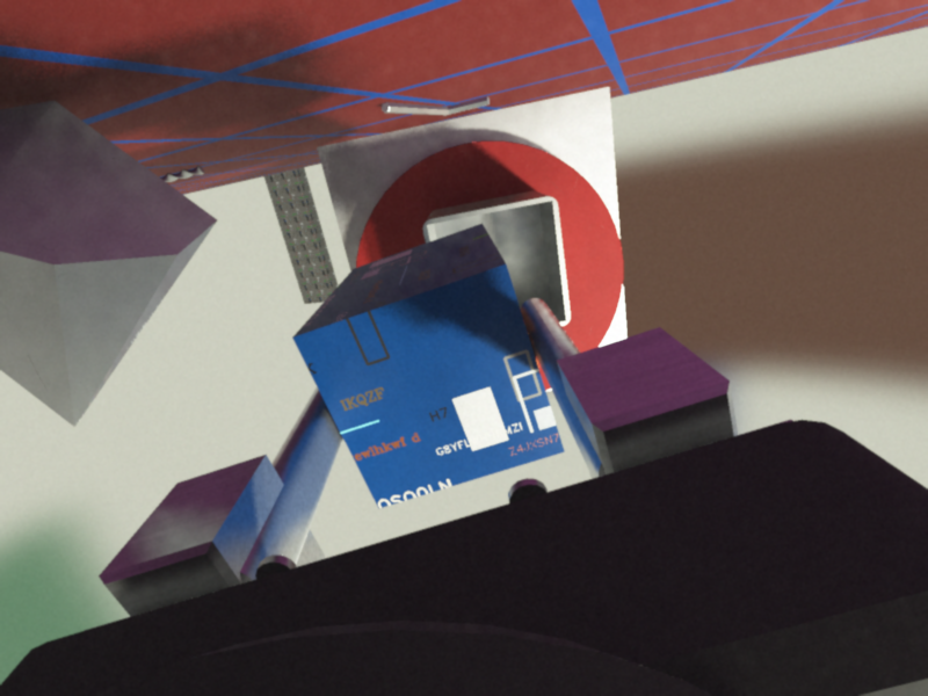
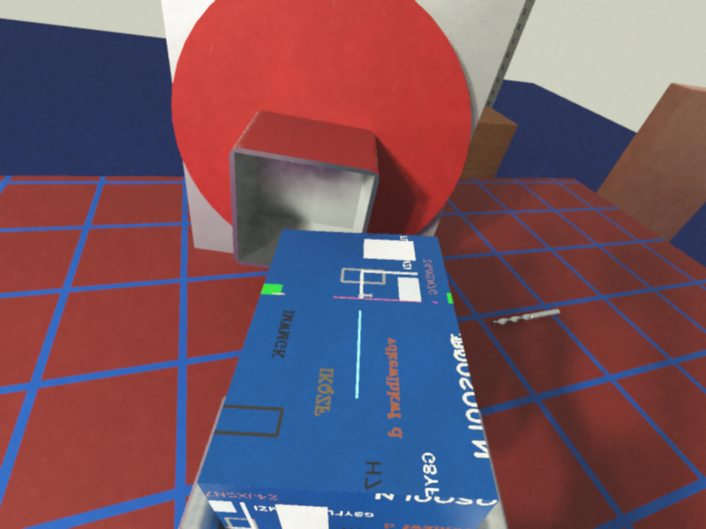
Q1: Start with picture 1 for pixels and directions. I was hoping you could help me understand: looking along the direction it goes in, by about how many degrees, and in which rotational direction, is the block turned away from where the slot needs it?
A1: 8° counterclockwise
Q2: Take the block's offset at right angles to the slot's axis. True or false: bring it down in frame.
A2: False
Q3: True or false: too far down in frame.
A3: True
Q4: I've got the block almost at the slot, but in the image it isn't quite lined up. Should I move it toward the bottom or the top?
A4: top
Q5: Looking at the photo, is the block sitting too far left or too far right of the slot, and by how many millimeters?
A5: Too far left, 25.9 mm
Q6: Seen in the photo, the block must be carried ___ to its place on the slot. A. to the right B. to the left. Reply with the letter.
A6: A
